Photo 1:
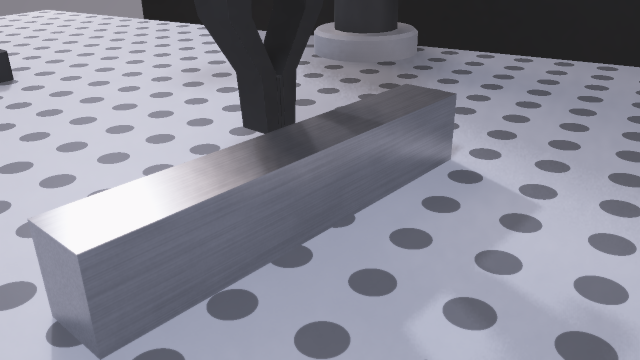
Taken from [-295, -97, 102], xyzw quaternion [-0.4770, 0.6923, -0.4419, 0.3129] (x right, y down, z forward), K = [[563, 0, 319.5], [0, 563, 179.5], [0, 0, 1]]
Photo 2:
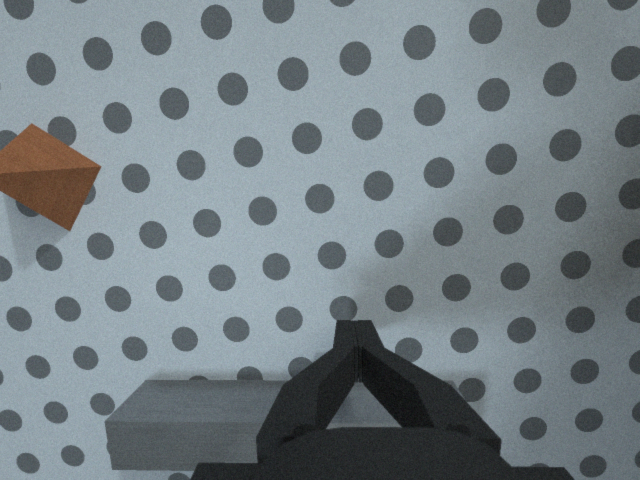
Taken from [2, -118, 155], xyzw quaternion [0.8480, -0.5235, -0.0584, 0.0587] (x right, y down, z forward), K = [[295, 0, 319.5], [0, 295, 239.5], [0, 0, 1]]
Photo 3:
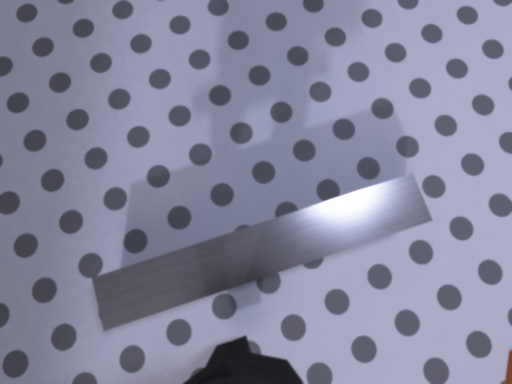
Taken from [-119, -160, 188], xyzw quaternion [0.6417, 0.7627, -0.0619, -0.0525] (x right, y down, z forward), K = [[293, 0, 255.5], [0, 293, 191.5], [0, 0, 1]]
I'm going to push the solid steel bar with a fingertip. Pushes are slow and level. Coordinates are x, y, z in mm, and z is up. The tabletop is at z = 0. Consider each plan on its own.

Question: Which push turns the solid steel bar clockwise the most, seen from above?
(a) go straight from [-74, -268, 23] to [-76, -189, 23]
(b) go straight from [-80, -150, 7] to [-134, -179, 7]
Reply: (b)

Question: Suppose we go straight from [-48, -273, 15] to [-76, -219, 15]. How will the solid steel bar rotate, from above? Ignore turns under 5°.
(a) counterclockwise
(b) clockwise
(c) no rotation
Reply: c

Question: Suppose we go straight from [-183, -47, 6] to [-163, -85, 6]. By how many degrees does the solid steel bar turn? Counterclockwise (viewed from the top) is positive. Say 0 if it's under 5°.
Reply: 0

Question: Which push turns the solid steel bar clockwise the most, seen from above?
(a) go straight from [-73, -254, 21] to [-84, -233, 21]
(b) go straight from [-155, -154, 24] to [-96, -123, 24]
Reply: (b)
